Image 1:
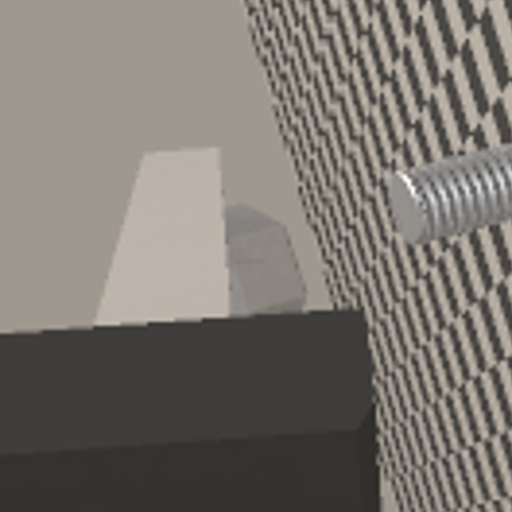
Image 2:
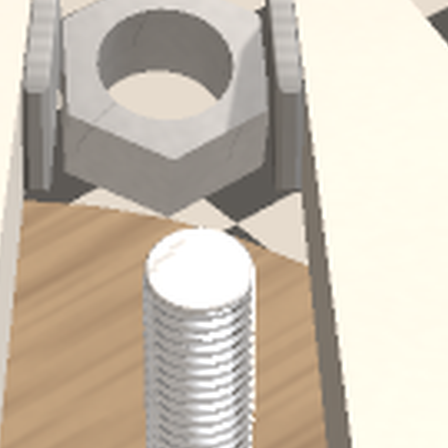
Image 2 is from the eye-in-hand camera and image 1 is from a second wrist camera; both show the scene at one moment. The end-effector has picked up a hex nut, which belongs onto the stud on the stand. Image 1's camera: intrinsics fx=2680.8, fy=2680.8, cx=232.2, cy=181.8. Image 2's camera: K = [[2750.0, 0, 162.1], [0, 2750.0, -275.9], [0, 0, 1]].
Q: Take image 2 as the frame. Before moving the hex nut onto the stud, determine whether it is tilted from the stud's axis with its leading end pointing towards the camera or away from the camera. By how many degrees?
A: Away, 9°

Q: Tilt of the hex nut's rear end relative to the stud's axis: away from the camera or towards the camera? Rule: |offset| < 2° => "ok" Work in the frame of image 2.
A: Towards
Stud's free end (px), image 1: [403, 209]
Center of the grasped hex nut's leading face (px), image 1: [270, 272]
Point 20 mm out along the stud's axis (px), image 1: [156, 272]
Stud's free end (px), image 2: [199, 267]
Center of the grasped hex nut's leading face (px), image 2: [159, 125]
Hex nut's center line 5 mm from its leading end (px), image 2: [165, 64]
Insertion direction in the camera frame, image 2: [0.01, 0.79, 0.61]
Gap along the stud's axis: 11.4 mm
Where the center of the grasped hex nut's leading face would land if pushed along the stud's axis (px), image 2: [161, 279]
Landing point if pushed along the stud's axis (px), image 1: [409, 236]

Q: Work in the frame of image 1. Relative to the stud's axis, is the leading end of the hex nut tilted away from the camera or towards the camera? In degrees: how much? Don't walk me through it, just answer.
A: Away, 9°

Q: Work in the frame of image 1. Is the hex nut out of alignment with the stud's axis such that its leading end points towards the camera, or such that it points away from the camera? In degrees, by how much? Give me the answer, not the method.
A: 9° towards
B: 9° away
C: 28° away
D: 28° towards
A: B
